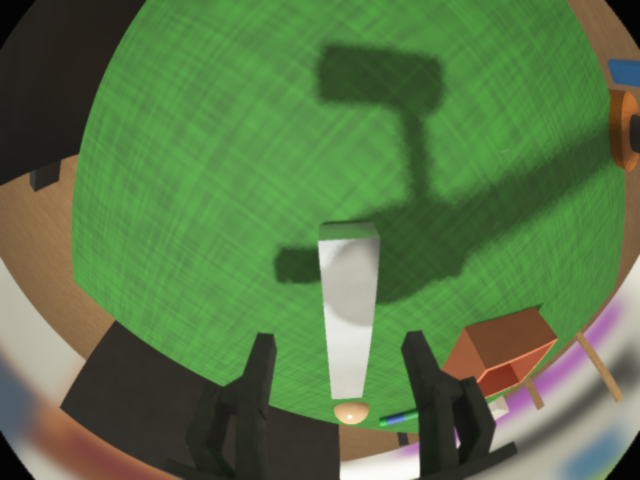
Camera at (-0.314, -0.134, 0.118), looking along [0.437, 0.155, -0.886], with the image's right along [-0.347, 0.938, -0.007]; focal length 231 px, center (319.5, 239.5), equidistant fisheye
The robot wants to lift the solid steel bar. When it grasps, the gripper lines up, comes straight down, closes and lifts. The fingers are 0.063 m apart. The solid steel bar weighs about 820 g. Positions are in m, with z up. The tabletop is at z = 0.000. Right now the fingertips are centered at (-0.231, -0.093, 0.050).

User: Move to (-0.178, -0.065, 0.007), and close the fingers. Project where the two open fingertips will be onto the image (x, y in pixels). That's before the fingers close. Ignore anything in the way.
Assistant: (303, 345) and (382, 344)

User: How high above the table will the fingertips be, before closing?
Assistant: 0.007 m

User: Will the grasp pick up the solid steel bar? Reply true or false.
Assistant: true
